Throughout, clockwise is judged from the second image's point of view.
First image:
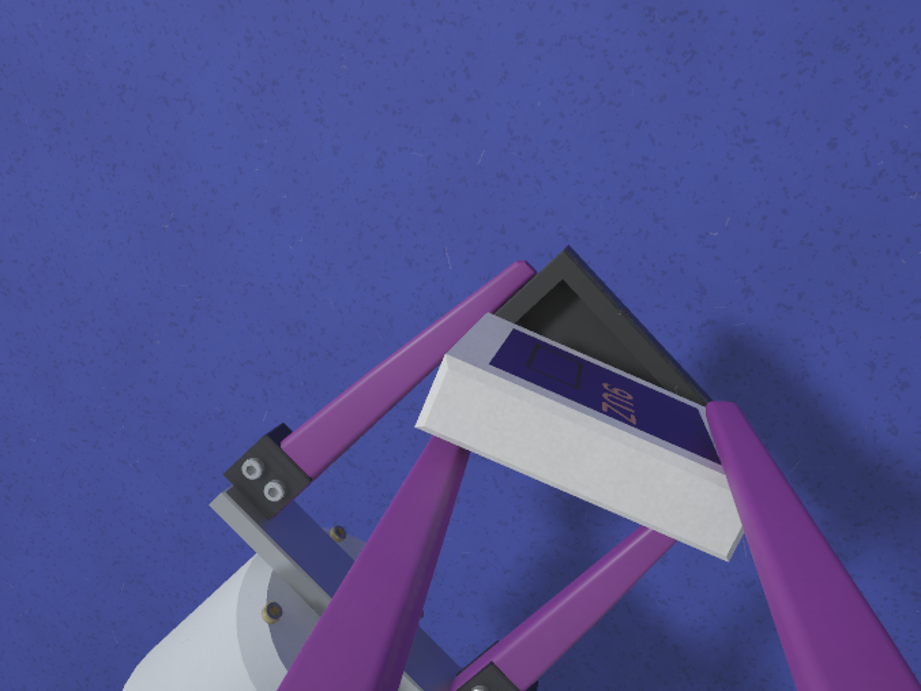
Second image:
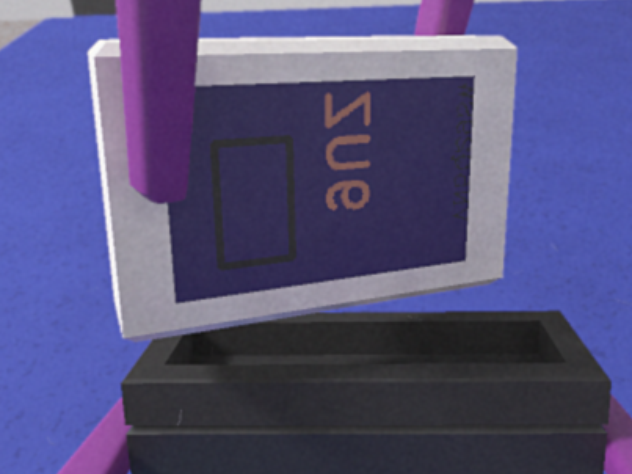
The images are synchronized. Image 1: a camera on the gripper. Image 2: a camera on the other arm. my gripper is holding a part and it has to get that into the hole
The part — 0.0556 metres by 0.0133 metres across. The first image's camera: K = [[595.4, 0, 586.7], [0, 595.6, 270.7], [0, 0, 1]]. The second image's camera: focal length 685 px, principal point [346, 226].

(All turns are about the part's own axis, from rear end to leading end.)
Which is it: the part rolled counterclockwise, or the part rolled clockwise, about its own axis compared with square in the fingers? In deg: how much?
Clockwise, 25°
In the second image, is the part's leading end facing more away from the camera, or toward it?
Away
